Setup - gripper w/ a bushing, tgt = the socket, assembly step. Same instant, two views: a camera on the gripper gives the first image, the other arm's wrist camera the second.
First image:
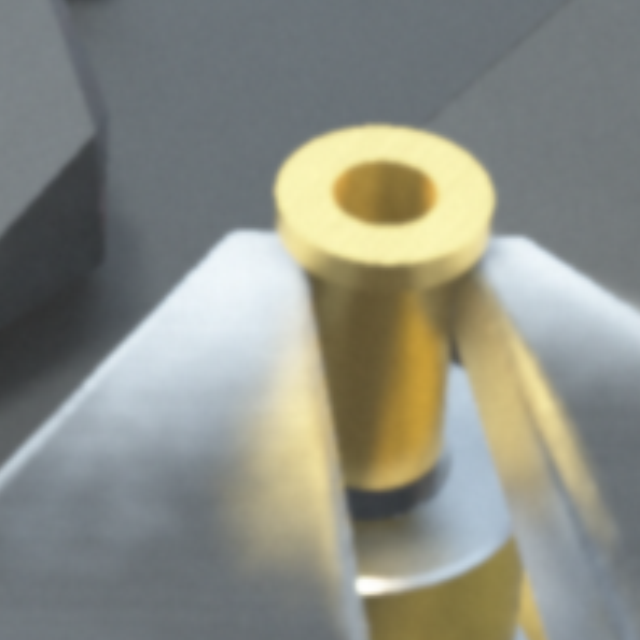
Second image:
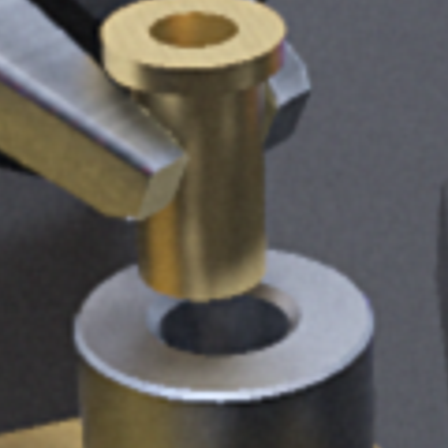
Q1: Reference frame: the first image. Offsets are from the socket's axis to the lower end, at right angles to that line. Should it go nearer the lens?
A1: No

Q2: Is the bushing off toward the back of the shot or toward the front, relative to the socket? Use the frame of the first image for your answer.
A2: Toward the front

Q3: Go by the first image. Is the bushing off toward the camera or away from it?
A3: toward
